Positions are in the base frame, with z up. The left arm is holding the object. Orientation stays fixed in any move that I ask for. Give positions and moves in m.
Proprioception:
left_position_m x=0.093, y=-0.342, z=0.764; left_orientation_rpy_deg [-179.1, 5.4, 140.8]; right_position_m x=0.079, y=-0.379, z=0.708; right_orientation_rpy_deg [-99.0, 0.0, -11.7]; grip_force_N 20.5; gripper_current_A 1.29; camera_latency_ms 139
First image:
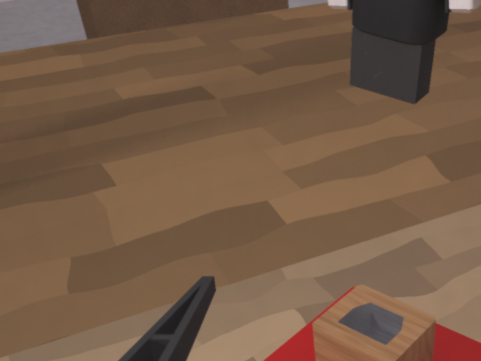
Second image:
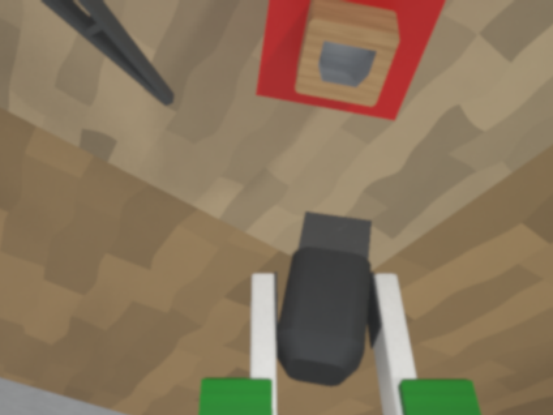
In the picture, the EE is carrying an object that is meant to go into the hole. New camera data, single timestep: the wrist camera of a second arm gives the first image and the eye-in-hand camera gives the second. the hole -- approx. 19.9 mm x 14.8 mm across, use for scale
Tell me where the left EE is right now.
x=0.093, y=-0.342, z=0.764
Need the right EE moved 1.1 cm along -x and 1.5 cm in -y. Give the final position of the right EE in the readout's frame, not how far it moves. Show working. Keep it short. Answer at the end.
Now at x=0.079, y=-0.379, z=0.708
Move by x=-0.011, y=-0.015, z=0.000
x: 0.079 - 0.011 = 0.068
y: -0.379 - 0.015 = -0.394
z: 0.708 + 0.000 = 0.708
Answer: x=0.068, y=-0.394, z=0.708
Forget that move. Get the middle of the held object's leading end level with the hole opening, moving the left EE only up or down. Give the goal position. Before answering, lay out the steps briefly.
Now at x=0.093, y=-0.342, z=0.764
Move by x=0.000, y=0.000, z=-0.077
x: 0.093 + 0.000 = 0.093
y: -0.342 + 0.000 = -0.342
z: 0.764 - 0.077 = 0.687
Answer: x=0.093, y=-0.342, z=0.687
